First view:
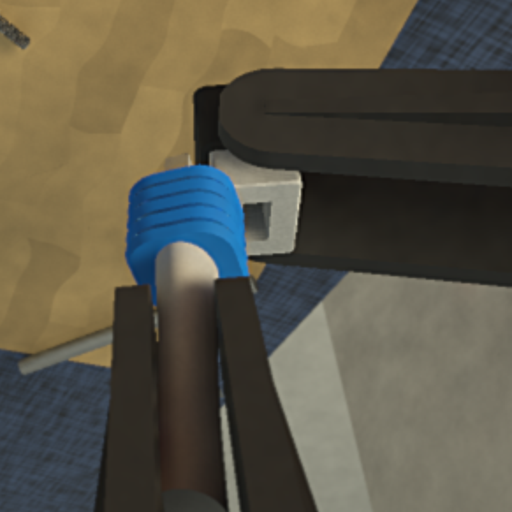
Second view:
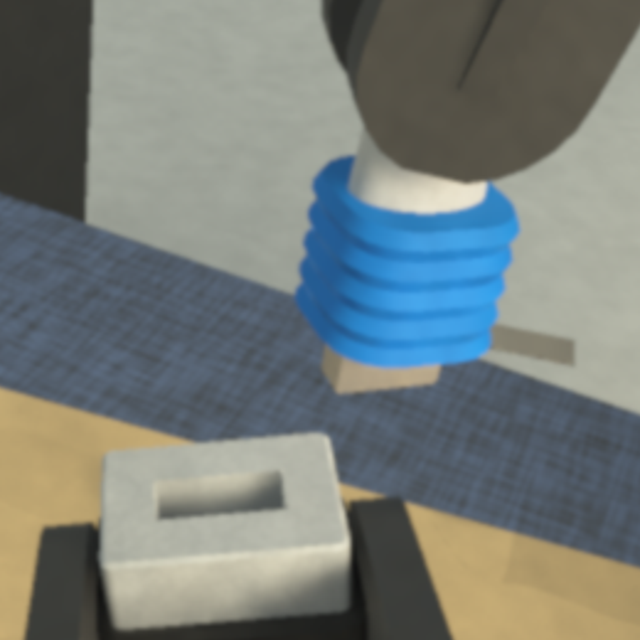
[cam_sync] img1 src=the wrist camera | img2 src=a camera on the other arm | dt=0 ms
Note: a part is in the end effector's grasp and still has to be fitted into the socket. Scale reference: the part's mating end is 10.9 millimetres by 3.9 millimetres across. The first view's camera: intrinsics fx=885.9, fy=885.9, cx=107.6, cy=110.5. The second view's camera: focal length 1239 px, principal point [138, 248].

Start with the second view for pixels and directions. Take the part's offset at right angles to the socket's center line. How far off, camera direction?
14.0 mm too far from the camera.

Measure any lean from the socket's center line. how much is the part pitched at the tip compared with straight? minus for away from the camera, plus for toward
+5.3°

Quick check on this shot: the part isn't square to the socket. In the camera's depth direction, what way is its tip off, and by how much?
Toward the camera, 5.3°

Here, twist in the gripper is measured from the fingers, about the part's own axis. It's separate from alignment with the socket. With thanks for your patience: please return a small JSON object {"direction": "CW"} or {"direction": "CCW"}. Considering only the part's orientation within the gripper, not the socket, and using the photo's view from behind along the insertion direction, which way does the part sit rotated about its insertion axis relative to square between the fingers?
{"direction": "CCW"}

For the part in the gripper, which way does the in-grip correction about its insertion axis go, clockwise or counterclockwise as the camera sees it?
clockwise

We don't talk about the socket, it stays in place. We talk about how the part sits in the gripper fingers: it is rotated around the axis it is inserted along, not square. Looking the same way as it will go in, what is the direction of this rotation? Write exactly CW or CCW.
CCW

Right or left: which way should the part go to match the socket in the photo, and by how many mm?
Left, 15.7 mm

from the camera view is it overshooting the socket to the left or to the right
to the right

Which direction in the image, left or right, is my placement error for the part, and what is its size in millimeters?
Right, 15.7 mm

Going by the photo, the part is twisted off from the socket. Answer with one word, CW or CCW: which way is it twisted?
CCW

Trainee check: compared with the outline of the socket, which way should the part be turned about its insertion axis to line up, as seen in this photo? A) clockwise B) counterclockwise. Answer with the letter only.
A

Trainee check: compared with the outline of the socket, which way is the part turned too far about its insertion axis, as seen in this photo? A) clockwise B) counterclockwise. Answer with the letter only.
B

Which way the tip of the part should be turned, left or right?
It should be turned to the right.

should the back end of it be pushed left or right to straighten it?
left
